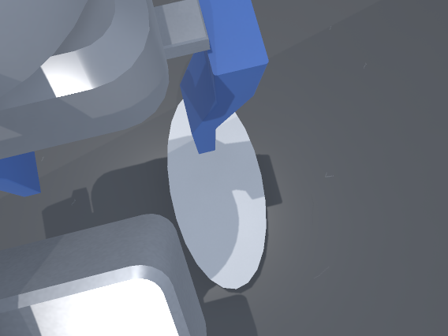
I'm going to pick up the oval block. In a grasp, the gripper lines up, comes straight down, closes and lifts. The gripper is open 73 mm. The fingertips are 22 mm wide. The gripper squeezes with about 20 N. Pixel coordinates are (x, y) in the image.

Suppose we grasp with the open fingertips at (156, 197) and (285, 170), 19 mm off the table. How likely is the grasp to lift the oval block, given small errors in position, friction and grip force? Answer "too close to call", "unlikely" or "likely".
too close to call
